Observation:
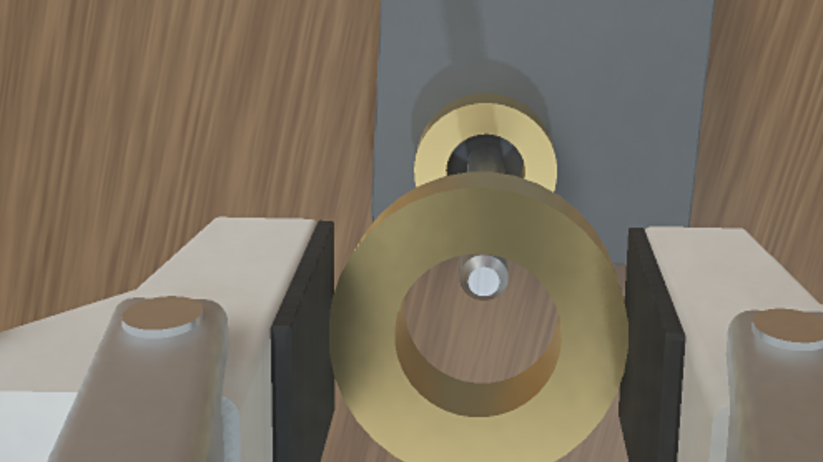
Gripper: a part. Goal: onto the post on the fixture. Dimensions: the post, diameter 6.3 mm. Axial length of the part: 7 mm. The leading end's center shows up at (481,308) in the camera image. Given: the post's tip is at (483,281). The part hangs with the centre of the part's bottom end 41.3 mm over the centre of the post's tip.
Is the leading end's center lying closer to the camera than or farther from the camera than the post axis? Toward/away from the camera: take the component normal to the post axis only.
closer

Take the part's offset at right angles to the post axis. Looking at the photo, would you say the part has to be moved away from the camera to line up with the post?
Yes

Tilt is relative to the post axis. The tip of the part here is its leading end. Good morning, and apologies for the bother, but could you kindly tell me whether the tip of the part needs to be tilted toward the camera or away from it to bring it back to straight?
Toward

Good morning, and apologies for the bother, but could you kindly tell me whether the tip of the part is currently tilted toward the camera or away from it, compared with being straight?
Away
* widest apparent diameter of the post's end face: 31 px
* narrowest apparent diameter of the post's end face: 29 px
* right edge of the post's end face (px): (499,281)
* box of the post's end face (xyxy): [468, 267, 499, 296]
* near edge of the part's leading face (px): (484,171)
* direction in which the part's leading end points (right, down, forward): [0.02, -0.08, 1.00]
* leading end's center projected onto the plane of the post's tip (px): (484,164)
